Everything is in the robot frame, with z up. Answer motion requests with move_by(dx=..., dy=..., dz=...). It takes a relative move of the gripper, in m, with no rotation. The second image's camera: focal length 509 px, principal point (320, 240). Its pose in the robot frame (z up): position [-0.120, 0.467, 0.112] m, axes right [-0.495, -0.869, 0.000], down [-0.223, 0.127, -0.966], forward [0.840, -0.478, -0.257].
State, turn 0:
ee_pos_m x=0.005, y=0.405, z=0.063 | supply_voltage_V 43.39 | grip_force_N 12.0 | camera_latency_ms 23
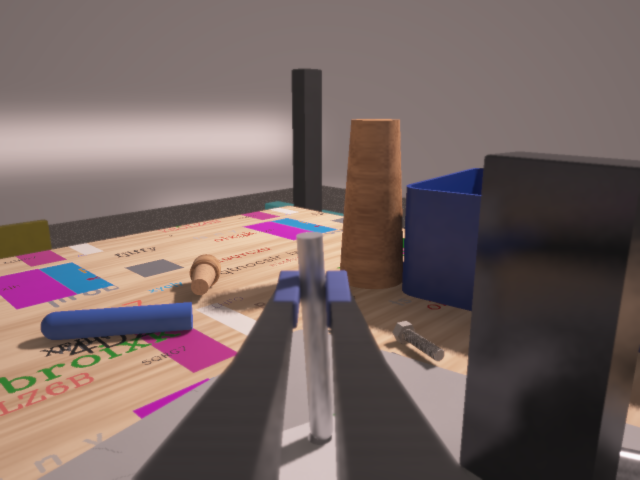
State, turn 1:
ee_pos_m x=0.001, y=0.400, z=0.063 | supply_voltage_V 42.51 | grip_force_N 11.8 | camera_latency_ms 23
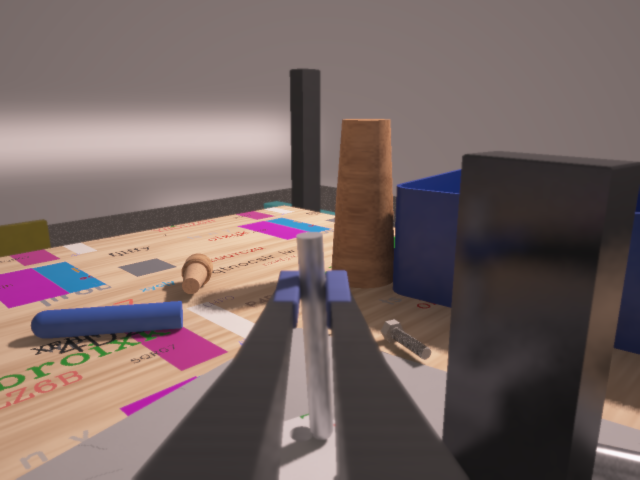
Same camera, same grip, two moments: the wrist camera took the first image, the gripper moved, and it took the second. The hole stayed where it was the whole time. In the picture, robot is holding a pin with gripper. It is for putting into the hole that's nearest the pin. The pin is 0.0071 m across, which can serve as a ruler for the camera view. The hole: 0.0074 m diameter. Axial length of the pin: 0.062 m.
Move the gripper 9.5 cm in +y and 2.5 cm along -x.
move_by(dx=-0.025, dy=0.095, dz=0.000)

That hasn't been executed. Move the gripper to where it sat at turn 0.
move_by(dx=0.004, dy=0.005, dz=0.000)
